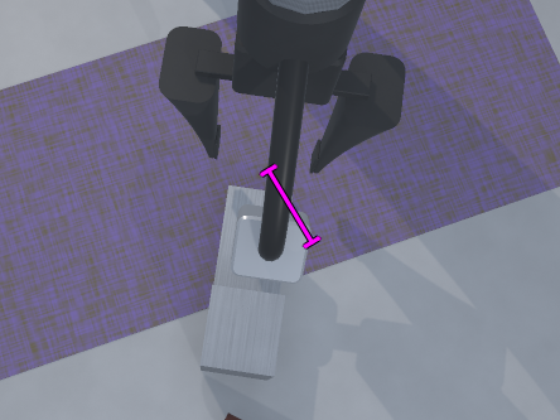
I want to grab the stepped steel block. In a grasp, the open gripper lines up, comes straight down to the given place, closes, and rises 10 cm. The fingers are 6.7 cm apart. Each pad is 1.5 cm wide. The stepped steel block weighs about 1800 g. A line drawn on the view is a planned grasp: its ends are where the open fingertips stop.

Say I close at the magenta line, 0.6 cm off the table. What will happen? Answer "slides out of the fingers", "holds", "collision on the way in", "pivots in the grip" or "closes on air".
slides out of the fingers
